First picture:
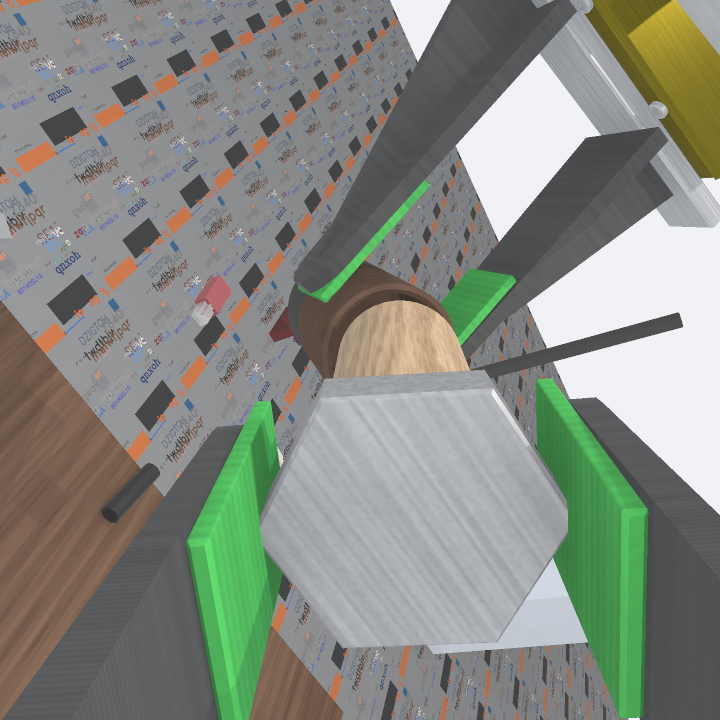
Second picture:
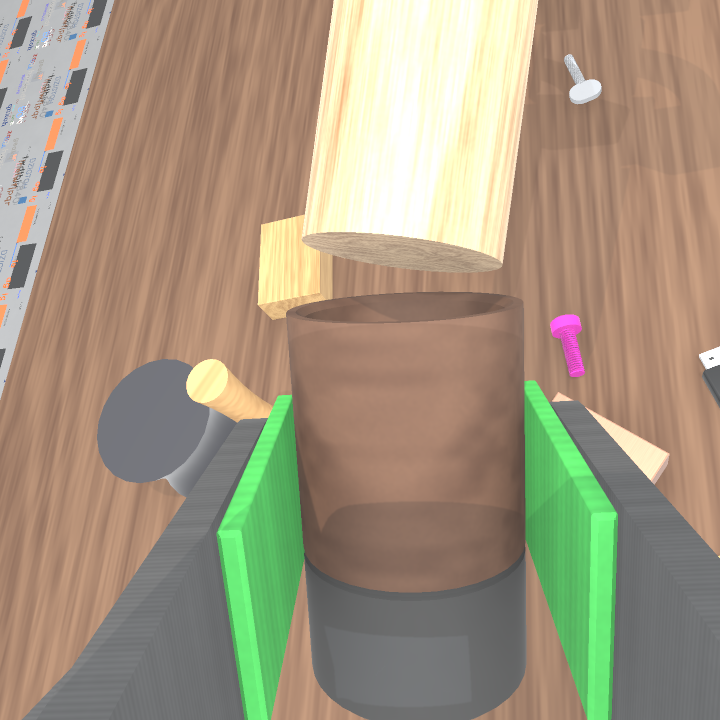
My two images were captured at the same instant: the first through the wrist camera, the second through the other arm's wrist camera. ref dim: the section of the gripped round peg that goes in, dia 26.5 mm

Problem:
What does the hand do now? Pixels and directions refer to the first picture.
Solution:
Tilt the gripped round peg's back end 15.6° right, pivoting on its tip. Then push it straight in.
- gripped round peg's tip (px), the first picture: (399, 360)
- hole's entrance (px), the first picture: (390, 352)
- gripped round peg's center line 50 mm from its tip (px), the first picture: (407, 457)
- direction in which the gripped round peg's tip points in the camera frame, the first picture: [0.03, -0.29, 0.96]
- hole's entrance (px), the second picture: (403, 305)
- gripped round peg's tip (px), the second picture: (401, 254)
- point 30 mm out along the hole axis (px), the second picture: (393, 68)
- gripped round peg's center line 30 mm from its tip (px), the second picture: (431, 29)
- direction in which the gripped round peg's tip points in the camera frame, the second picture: [-0.13, 0.99, 0.00]
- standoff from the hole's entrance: 6.8 mm
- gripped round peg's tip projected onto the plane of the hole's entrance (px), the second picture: (403, 305)
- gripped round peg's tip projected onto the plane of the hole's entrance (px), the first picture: (390, 352)
